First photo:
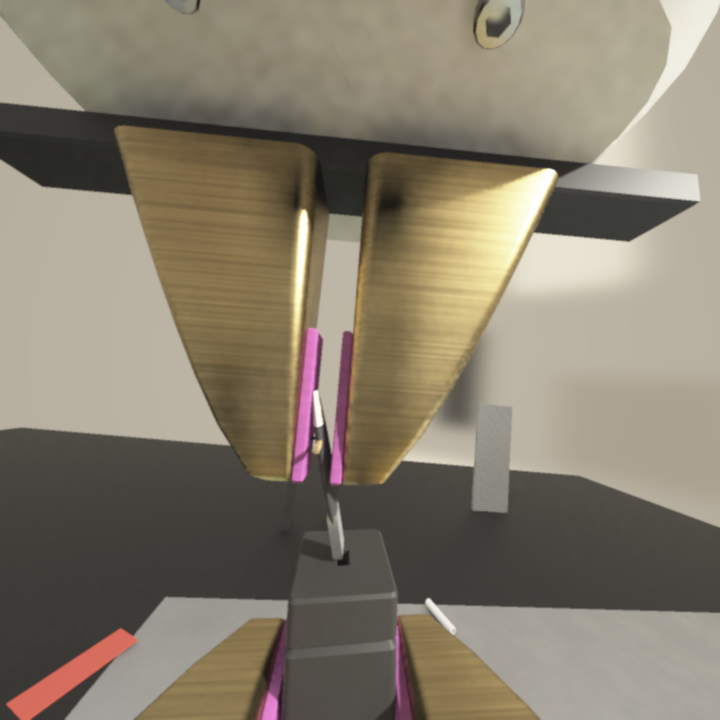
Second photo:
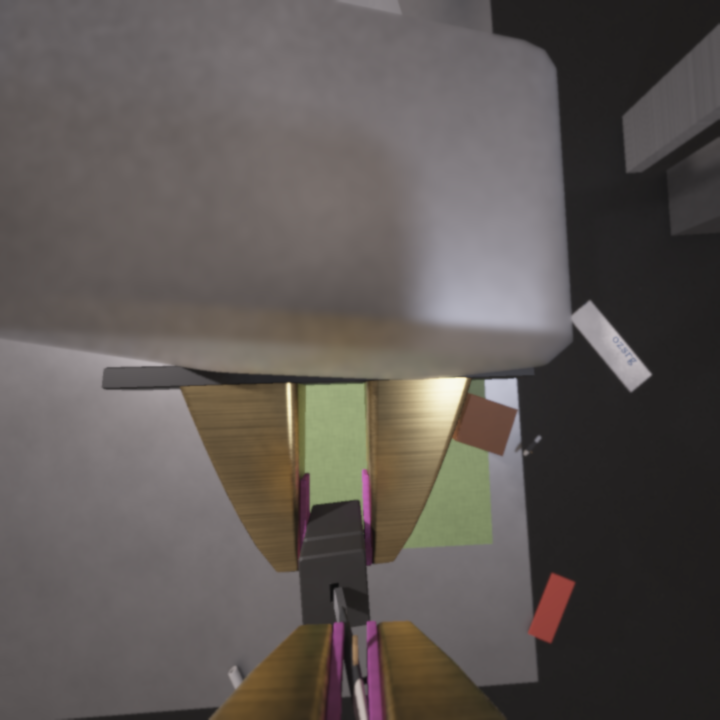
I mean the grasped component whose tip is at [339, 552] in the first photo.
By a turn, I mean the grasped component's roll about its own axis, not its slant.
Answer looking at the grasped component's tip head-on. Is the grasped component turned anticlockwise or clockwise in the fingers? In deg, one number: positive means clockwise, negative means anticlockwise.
1
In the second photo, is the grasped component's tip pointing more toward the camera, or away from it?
Away
